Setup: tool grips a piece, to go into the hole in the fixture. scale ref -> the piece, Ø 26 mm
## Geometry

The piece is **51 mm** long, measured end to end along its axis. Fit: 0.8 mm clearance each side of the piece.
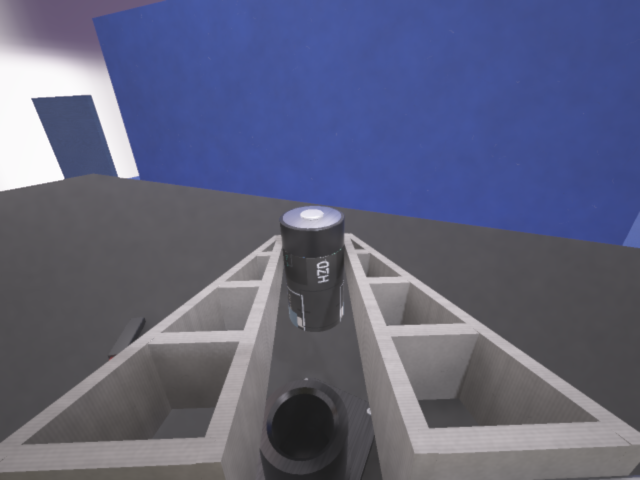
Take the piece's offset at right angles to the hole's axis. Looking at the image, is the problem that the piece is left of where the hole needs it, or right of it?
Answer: It's right of it.

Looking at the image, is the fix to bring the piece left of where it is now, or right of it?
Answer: The fix is to bring it left.

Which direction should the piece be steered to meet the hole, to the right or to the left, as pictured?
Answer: It should be steered to the left.

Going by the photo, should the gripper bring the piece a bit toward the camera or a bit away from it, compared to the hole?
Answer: A bit toward the camera, 29.4 mm.

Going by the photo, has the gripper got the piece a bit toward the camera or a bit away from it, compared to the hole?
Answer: A bit away from the camera, 29.4 mm.
